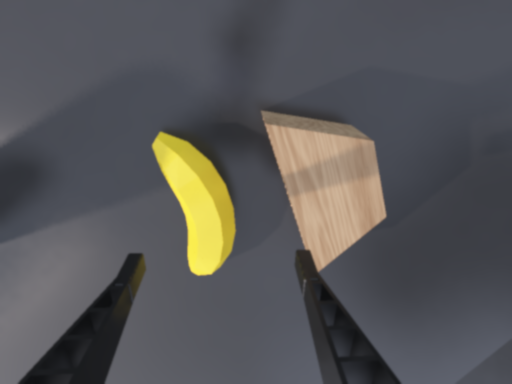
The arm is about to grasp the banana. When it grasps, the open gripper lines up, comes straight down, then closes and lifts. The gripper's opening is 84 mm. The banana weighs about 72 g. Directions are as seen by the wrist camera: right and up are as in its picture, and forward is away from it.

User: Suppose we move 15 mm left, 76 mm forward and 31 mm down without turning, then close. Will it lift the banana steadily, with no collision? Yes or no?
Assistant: No

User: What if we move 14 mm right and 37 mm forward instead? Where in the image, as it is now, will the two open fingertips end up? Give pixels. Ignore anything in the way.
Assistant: [186, 249] and [308, 246]

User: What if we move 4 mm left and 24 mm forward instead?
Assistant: [153, 252] and [284, 249]

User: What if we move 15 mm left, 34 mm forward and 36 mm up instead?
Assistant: [140, 195] and [266, 194]

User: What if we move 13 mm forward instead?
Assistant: [153, 256] and [292, 253]

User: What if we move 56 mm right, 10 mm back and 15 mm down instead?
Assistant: [245, 293] and [401, 289]

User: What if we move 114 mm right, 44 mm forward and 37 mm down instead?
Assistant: [330, 299] and [445, 295]

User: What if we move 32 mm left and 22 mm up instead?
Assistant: [86, 222] and [238, 220]

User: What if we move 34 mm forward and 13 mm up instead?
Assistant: [163, 229] and [288, 227]
